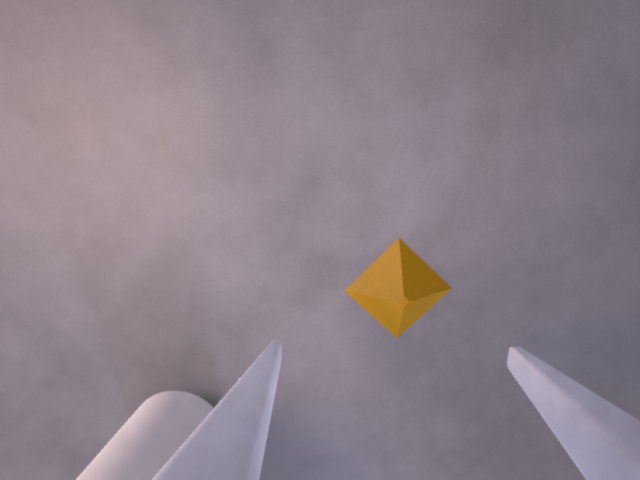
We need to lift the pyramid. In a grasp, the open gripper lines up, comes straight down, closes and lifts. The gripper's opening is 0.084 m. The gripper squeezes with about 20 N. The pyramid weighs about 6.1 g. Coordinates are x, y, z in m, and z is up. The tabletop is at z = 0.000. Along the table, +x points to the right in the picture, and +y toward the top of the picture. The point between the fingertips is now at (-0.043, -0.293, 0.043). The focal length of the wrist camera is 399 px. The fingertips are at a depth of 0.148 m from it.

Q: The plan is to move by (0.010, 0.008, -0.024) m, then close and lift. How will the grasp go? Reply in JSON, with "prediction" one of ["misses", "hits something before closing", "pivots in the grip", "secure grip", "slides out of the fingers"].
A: {"prediction": "misses"}
